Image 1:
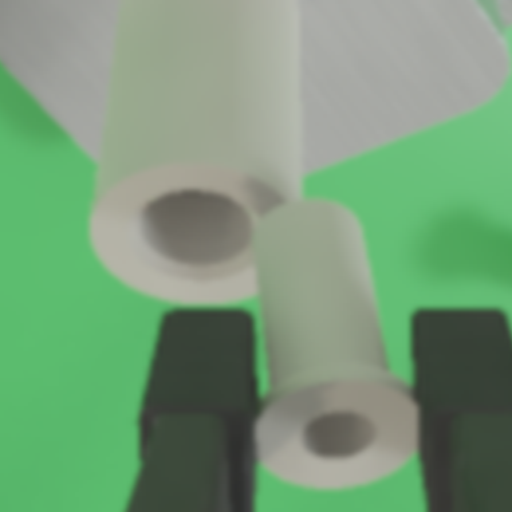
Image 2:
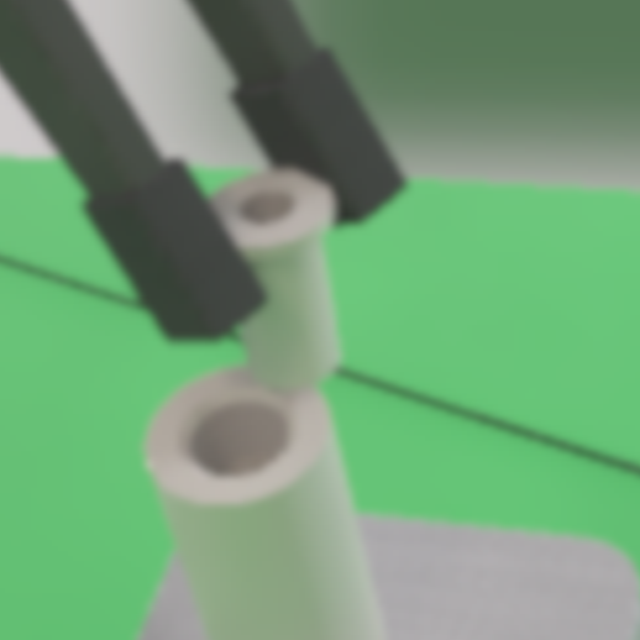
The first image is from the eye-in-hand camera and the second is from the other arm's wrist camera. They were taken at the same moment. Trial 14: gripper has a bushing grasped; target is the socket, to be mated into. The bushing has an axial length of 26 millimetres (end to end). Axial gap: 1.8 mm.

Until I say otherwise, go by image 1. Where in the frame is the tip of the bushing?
(306, 238)
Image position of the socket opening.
(196, 236)
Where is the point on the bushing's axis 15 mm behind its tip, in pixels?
(324, 346)
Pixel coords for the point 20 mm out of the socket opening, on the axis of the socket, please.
(187, 386)
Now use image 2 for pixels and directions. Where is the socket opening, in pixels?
(237, 432)
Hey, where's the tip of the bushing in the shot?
(294, 359)
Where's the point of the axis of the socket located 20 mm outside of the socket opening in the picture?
(206, 327)
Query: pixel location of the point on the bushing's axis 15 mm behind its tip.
(278, 273)
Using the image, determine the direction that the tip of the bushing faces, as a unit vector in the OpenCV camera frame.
[0.09, 0.81, 0.58]
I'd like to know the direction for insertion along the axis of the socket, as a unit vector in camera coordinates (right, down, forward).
[0.13, 0.73, 0.67]
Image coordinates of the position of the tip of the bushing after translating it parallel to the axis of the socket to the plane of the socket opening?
(296, 368)
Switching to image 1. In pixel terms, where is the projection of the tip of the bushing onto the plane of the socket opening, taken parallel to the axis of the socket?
(306, 225)
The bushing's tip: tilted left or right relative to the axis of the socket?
Left
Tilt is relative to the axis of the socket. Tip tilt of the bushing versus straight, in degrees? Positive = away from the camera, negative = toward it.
+3°
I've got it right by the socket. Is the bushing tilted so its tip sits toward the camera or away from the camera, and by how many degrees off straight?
Tip away from the camera, 3°
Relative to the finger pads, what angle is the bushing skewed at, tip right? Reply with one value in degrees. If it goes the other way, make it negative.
-6
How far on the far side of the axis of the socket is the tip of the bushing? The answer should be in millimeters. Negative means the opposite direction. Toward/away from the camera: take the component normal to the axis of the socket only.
-2.6
